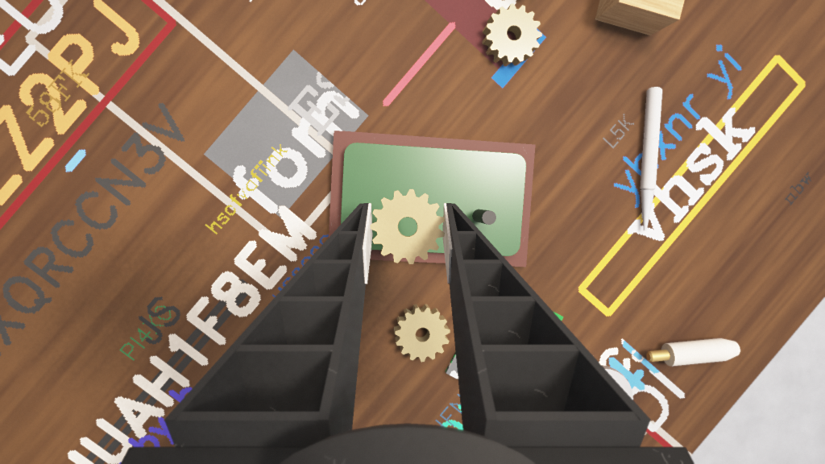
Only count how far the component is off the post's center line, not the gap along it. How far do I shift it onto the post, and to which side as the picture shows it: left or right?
40 mm to the right
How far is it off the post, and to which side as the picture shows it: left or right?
40 mm to the left
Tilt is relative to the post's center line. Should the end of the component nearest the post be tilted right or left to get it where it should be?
left
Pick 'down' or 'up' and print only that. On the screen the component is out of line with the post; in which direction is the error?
down
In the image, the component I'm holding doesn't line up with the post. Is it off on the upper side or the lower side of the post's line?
lower
